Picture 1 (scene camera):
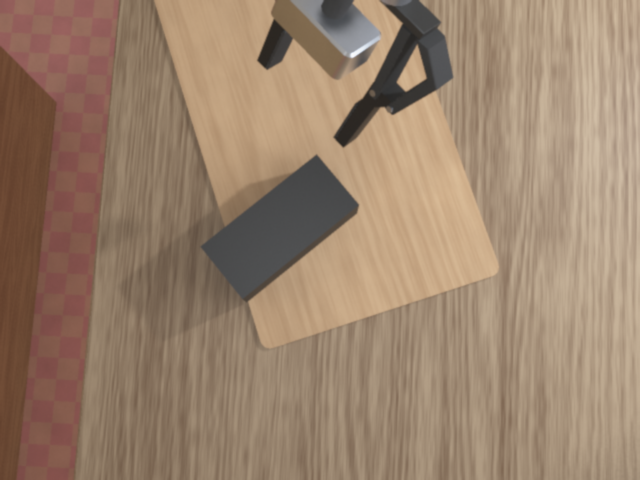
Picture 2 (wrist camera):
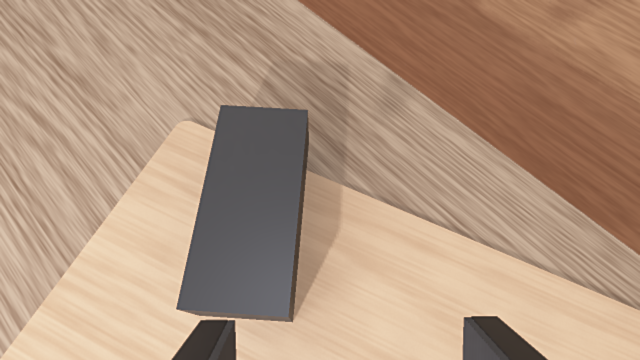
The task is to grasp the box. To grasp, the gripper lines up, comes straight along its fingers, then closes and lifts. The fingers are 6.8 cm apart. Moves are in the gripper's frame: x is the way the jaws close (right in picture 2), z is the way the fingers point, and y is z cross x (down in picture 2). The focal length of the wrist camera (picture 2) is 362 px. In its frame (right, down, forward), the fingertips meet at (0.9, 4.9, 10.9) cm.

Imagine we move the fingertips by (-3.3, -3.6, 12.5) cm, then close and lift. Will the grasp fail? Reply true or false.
true

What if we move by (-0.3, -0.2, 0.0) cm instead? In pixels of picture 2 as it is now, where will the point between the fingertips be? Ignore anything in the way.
(340, 338)

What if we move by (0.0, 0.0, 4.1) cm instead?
(340, 290)

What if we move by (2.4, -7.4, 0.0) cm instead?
(433, 95)

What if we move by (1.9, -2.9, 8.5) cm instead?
(370, 203)

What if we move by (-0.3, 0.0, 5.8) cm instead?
(331, 276)

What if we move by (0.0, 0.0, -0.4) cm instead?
(351, 351)
